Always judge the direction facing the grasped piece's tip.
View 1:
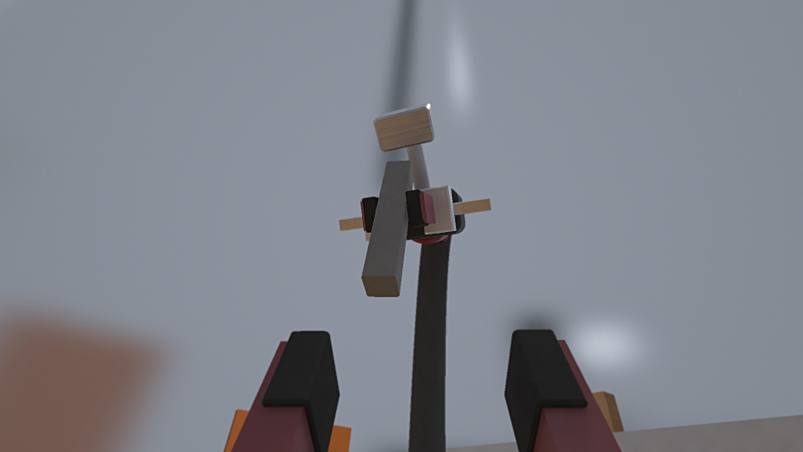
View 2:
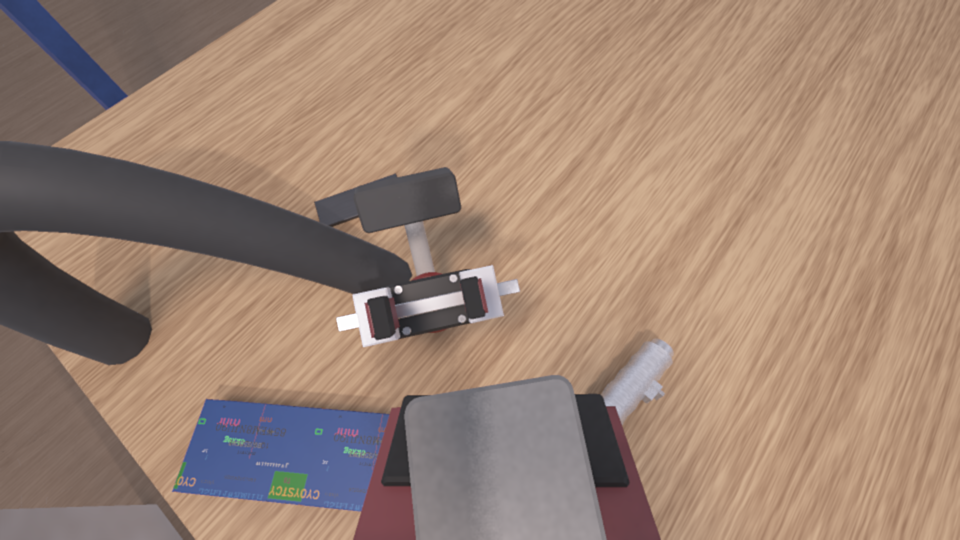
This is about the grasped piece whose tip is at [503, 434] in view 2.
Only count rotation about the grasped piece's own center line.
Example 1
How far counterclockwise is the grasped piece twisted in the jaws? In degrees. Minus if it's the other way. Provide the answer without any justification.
-9
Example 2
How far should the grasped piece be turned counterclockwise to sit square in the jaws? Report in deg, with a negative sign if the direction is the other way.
9
